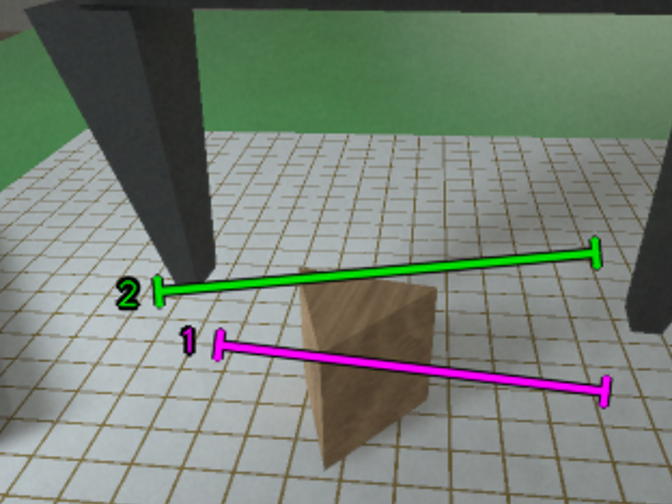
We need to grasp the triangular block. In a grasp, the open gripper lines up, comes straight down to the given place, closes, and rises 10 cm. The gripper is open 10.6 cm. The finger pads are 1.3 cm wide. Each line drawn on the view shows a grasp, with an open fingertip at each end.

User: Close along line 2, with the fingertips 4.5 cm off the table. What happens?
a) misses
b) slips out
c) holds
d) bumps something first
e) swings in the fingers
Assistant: a
